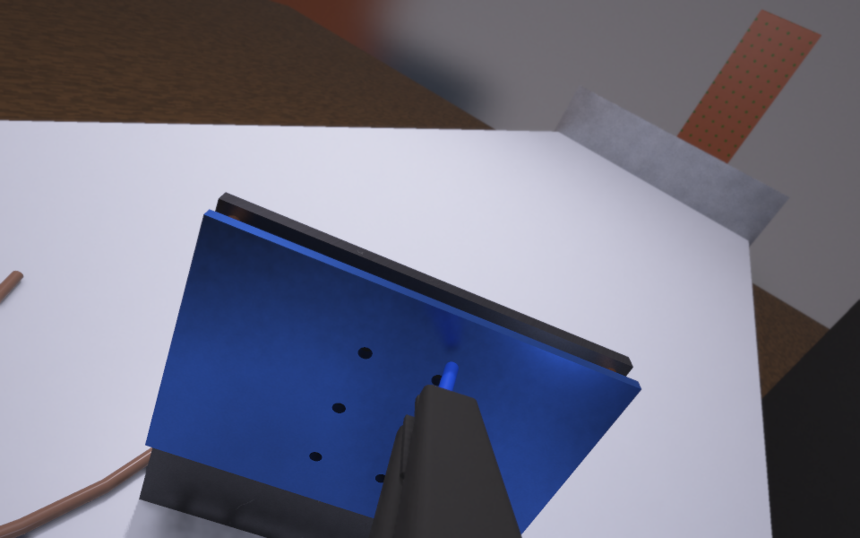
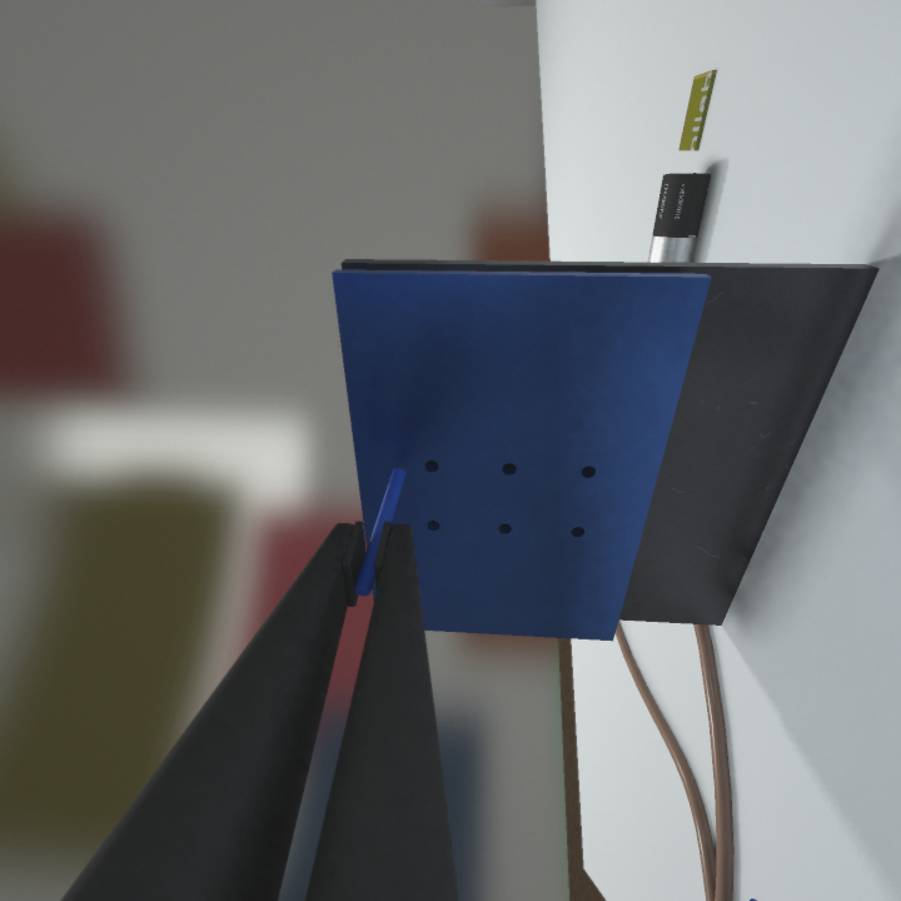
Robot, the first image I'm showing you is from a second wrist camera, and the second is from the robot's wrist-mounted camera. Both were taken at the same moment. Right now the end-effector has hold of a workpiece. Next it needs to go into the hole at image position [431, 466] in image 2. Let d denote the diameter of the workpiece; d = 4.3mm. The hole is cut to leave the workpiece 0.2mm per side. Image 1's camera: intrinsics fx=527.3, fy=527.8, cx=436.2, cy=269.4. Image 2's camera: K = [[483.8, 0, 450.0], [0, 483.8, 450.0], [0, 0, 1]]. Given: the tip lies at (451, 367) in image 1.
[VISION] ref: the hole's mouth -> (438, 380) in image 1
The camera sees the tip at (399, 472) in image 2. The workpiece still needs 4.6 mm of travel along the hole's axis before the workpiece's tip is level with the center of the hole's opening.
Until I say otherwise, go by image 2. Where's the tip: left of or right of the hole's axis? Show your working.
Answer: Tip at (399, 472), hole at (431, 466)
Gap along the axis ≈ 4.6 mm
Pushed straight in, it lands at (401, 464)
Its miss has a component of 29.8 px left
Scale that way ≈ 3.06 px/mm
Offset = 29.8 / 3.06 = 9.7 mm
=> left

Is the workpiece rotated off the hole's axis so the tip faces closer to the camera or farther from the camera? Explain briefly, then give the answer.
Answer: If it were straight, the workpiece would be seen about 36° from end-on
It's seen about 48° from end-on
Its tail end leans 48 - 36 = 12° farther from the camera, so its tip points closer to the camera
=> closer

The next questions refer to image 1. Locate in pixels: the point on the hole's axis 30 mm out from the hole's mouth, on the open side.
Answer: (435, 452)

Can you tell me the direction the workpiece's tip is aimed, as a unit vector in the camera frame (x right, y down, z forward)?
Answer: [0.17, -0.33, 0.93]

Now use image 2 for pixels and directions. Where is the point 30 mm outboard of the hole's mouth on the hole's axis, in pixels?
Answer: (420, 526)

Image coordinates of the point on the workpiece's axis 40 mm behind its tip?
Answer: (365, 581)

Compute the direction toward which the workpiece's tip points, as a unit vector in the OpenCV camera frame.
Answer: [0.14, -0.67, 0.73]

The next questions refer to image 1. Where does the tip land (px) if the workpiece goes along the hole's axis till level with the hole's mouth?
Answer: (452, 358)

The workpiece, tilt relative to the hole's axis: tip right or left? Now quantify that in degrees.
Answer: right, 8 degrees

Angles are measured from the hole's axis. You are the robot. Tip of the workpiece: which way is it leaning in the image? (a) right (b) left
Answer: a
